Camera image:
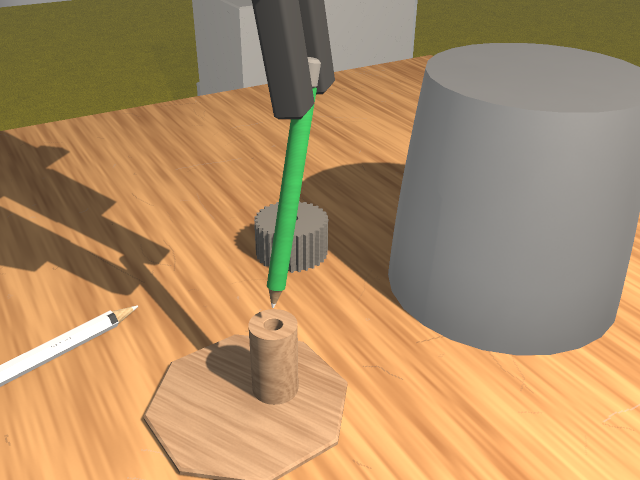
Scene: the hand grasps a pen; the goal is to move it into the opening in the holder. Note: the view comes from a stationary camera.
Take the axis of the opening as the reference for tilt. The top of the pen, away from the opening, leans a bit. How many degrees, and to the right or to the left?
9° to the right

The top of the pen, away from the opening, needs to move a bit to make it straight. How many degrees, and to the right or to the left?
9° to the left

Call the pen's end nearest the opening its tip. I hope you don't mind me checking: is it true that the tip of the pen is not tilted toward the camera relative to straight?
No

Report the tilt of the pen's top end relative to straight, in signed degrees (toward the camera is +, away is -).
-8°

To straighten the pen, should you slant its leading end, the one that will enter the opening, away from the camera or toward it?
away
